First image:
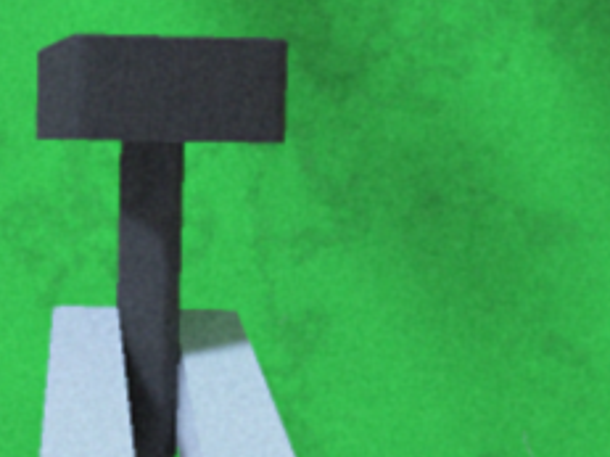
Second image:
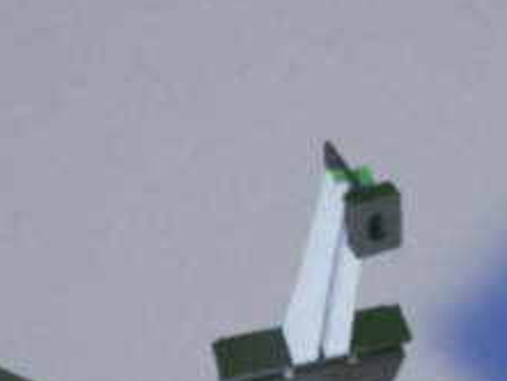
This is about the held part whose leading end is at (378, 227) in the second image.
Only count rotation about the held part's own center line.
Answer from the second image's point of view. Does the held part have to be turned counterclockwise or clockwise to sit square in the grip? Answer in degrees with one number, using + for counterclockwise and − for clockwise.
-7
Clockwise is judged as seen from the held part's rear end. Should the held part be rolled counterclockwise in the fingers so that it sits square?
Yes
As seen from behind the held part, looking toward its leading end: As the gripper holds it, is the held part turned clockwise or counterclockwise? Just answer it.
Clockwise
